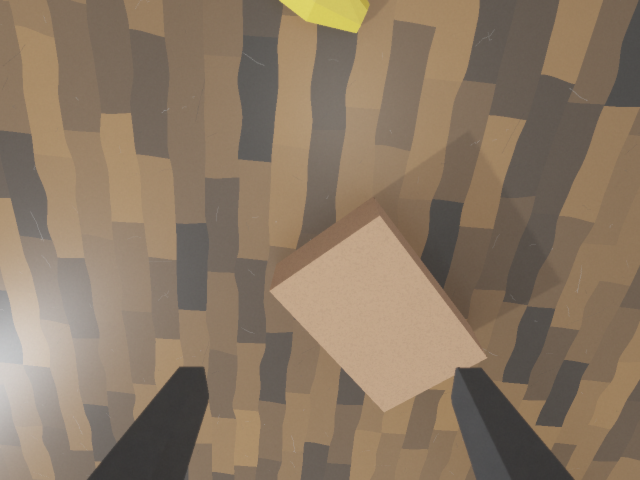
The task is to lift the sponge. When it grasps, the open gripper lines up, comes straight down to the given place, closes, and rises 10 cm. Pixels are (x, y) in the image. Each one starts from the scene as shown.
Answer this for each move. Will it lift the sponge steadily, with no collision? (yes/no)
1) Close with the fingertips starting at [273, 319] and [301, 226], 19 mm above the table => no
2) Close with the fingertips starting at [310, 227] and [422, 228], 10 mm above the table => no
